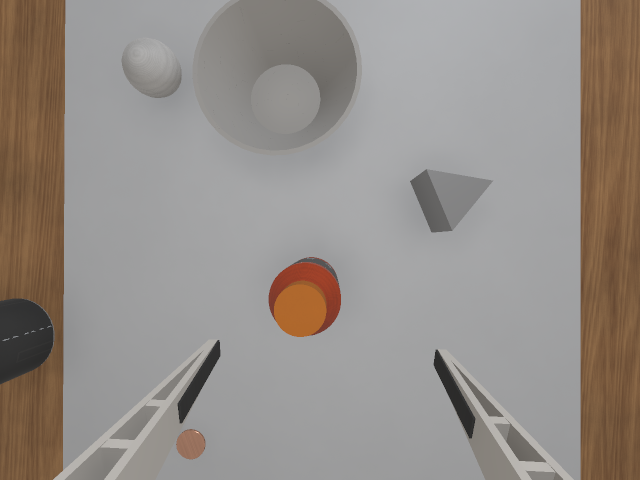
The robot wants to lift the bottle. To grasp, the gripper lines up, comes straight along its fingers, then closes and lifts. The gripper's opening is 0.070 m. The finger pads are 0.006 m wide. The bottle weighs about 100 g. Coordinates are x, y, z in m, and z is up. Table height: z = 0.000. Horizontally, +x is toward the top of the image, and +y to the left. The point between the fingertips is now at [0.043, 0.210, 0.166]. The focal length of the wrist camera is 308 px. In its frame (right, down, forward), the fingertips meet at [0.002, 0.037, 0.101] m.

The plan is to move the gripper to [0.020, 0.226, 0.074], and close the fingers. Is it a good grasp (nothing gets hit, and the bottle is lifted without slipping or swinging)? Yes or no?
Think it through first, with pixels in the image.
Open fingertips: [246, 333] and [357, 338]
Their height above the table: 0.074 m
Way in: clear.
The fingers overlap it by 0.002 m from their tips.
They meet a corner or a slope.
That's too steep for friction to hold.
Answer: No
